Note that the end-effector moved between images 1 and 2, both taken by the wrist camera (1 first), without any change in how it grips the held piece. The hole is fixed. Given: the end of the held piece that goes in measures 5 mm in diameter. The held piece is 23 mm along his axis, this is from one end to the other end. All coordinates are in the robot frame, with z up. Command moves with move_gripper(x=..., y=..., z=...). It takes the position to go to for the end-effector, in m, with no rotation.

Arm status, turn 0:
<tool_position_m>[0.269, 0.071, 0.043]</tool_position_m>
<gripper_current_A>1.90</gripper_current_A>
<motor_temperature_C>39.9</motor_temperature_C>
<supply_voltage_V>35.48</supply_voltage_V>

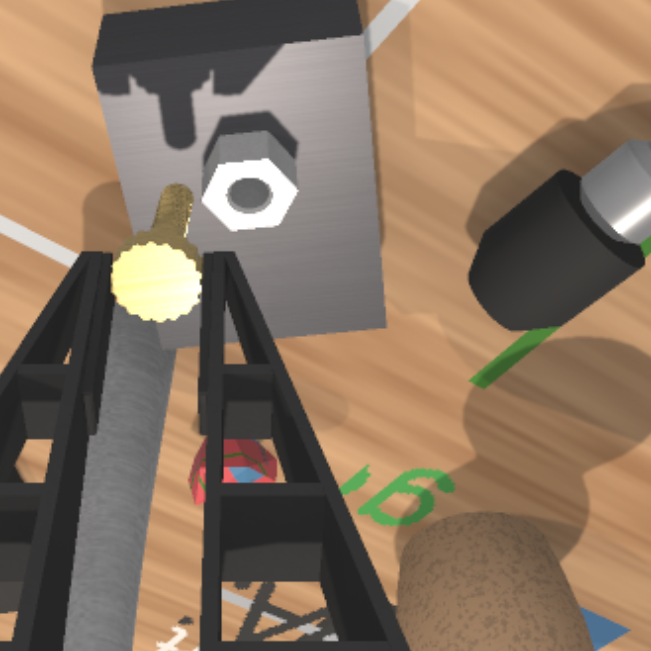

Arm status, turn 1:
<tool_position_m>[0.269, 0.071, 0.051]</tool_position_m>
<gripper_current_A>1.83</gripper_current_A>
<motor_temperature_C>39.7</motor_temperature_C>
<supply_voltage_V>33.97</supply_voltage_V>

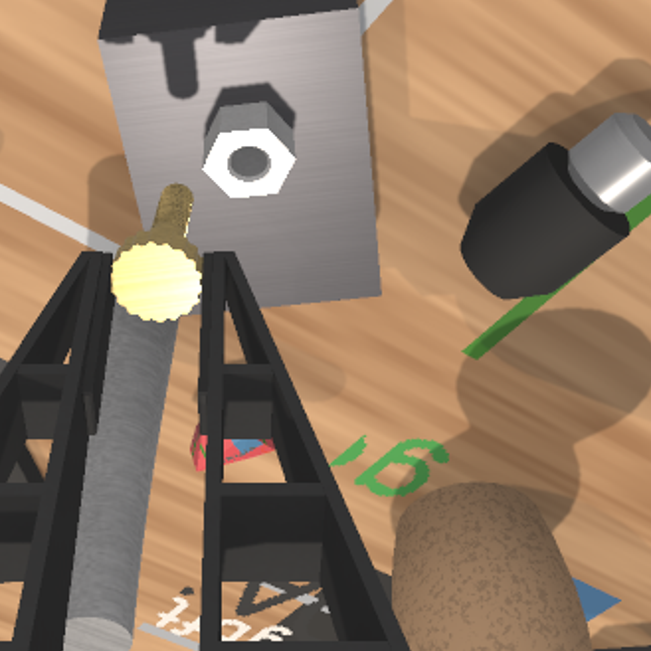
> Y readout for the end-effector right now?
0.071 m
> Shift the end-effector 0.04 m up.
move_gripper(x=0.269, y=0.071, z=0.091)
